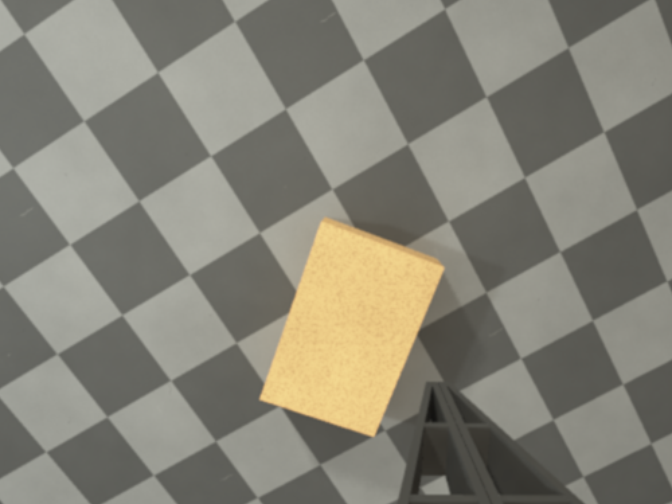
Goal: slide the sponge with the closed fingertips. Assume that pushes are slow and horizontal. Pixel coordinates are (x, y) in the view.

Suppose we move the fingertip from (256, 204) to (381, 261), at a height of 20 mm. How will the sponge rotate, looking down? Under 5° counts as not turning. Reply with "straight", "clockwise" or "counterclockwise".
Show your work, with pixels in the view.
In the view, it goes mostly right.
The center of mass is at (349, 327).
The push's line passes above the center of mass.
Pushing right, above the center of mass, turns it clockwise.
Answer: clockwise
